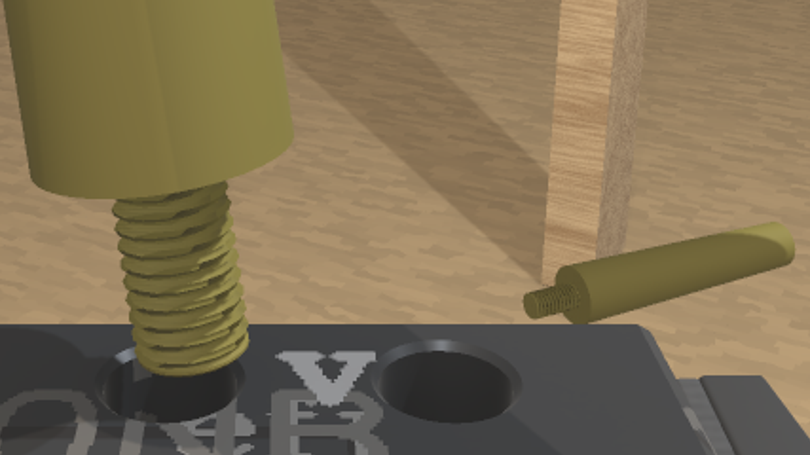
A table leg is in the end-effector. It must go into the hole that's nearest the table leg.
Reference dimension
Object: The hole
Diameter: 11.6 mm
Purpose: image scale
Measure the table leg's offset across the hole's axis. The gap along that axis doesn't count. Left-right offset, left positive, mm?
-2.1 mm

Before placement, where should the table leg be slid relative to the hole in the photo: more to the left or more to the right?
It should be slid more to the left.

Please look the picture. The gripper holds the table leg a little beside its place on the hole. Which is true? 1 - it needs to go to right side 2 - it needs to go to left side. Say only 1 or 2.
2

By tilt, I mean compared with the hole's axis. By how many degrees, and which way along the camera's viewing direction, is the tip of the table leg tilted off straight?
5° toward the camera

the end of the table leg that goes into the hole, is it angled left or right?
right
